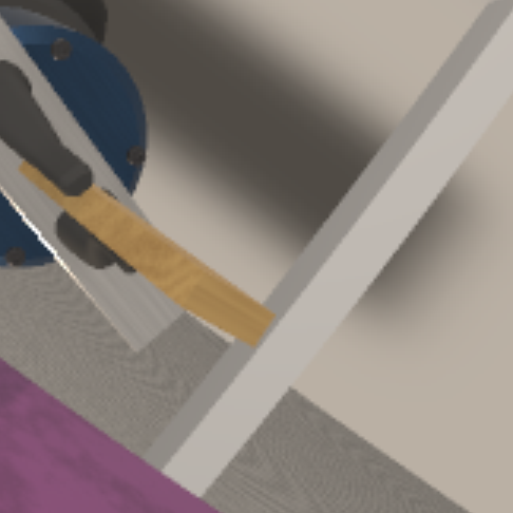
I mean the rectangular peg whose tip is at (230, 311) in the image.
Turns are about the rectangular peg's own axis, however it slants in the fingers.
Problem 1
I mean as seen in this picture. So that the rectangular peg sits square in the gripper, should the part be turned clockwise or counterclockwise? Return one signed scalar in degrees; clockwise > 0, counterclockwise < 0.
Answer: 18

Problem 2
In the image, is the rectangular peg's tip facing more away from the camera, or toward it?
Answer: toward

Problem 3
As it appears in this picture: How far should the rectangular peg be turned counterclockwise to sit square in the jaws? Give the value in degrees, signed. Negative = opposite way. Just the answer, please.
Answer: -18

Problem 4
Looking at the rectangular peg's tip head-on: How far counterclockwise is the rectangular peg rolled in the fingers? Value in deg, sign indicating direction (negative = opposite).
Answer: 18

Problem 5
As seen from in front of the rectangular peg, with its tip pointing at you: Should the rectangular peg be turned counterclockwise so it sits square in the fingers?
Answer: no
